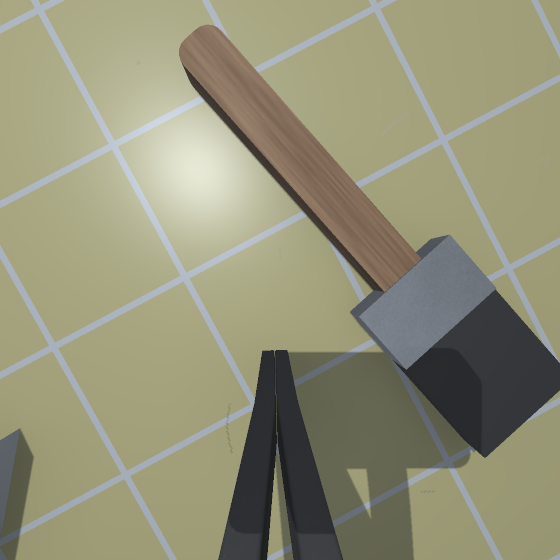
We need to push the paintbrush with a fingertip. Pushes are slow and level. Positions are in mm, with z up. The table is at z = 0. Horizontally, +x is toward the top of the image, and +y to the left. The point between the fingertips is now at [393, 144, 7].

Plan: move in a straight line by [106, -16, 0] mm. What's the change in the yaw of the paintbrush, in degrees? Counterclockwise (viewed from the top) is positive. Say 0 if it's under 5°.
-21
